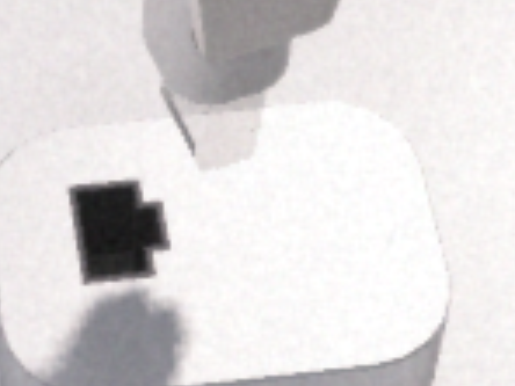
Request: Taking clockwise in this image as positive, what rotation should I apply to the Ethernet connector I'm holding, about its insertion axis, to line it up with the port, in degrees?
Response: +14°
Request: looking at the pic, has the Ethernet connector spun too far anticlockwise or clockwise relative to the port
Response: anticlockwise
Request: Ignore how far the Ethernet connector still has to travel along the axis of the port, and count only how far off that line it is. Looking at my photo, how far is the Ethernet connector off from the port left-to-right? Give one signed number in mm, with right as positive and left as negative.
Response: +10.3 mm
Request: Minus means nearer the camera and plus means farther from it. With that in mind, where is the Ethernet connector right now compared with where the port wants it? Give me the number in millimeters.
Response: +1.8 mm
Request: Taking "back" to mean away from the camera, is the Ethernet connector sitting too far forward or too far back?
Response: too far back
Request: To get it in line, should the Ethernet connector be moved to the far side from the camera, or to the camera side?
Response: To the camera side, 1.8 mm.
